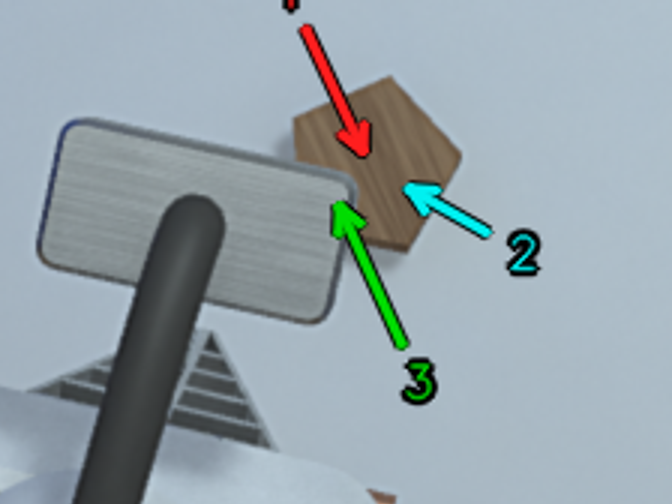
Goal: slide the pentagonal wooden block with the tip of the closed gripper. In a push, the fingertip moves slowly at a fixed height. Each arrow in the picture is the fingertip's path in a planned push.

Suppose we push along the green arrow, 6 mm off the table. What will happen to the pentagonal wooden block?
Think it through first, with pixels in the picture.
The push goes from (402, 344) to (339, 206).
In the picture, it goes mostly up.
The center of mass is at (371, 167).
The push's line passes left of the center of mass.
Pushing up, left of the center of mass, turns it clockwise.
Answer: It slides, and turns clockwise by about 15° (seen from above).
